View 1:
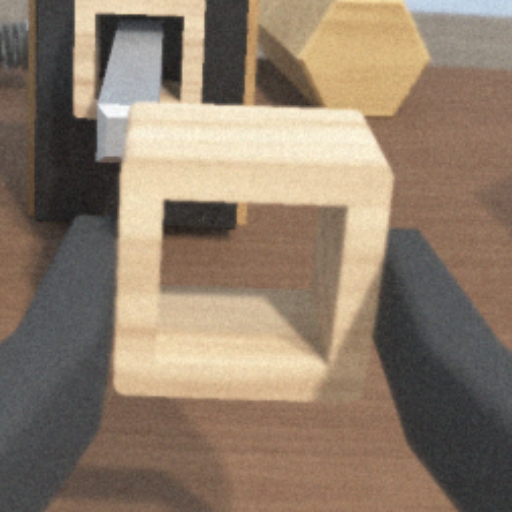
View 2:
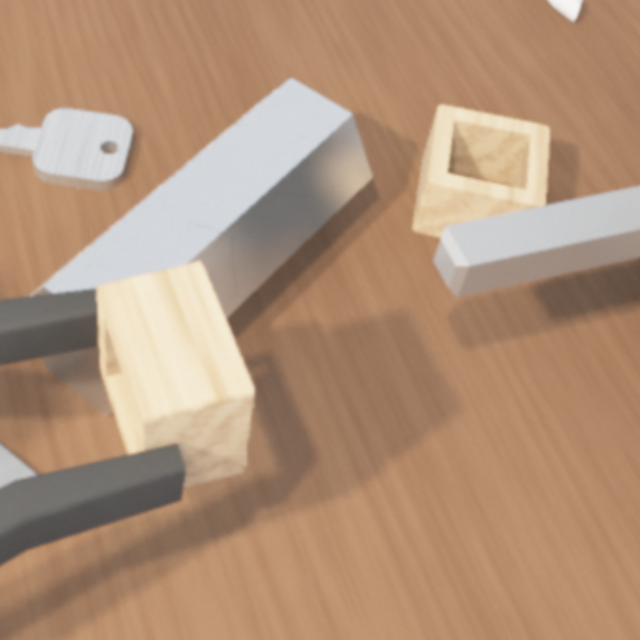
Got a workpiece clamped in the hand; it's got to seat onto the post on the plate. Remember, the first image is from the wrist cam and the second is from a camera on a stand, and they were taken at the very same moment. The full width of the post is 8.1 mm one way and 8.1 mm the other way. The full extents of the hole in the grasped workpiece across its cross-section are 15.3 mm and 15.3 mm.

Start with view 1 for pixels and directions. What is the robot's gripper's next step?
Move the workpiece 12.9 mm to the left and 5.0 mm further from the camera. Then guide it straight on.
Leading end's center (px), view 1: (239, 216)
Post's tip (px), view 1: (126, 137)
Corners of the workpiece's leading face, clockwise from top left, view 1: (127, 101), (364, 109), (340, 321), (120, 314)
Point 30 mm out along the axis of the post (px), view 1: (113, 219)
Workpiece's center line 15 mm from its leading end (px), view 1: (249, 286)
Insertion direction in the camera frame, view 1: [0.14, -0.27, 0.95]
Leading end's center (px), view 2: (223, 366)
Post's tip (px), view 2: (444, 263)
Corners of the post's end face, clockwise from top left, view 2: (440, 238), (456, 266), (448, 287), (433, 260)
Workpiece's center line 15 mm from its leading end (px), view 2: (120, 392)
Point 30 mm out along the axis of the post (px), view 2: (263, 301)
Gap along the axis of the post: 41.2 mm
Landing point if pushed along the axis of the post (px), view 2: (489, 307)
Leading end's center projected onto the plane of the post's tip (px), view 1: (223, 102)
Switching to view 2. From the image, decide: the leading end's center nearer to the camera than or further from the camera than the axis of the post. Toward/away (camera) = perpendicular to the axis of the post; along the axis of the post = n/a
Nearer
